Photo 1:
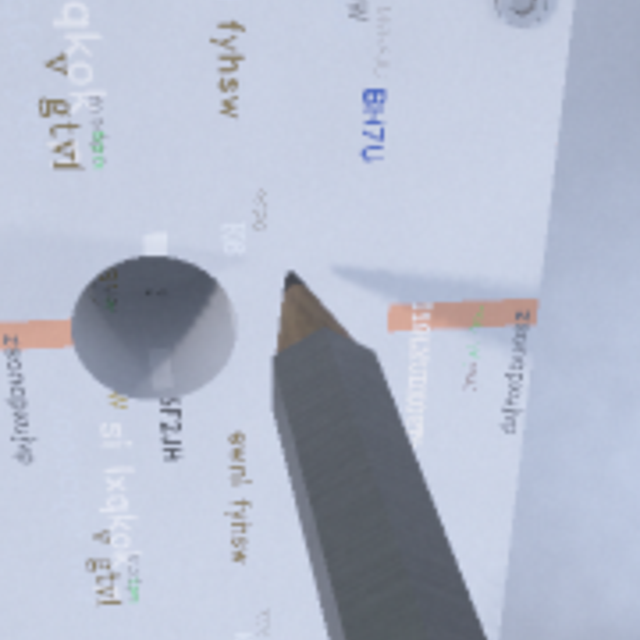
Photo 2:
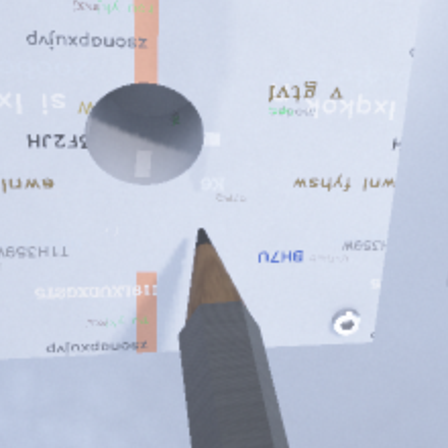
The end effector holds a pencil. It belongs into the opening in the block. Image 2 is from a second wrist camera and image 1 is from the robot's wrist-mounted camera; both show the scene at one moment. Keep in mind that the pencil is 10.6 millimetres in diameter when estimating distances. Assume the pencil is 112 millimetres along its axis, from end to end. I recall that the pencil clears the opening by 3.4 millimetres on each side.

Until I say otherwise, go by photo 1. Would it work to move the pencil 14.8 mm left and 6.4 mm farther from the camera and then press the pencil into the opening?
No. Swing the pencil's rear end 5° farther from the camera, pivoting on its leading end. Then make that move, and push it straight in.
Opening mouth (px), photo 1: (155, 330)
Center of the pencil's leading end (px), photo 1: (290, 275)
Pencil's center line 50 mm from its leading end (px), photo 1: (373, 540)
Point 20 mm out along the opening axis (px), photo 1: (167, 434)
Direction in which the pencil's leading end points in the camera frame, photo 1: [-0.19, -0.56, 0.80]
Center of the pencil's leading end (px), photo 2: (201, 230)
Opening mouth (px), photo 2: (145, 135)
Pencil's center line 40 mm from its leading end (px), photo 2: (236, 423)
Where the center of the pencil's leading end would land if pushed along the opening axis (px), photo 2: (200, 212)
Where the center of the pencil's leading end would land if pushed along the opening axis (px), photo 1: (284, 252)
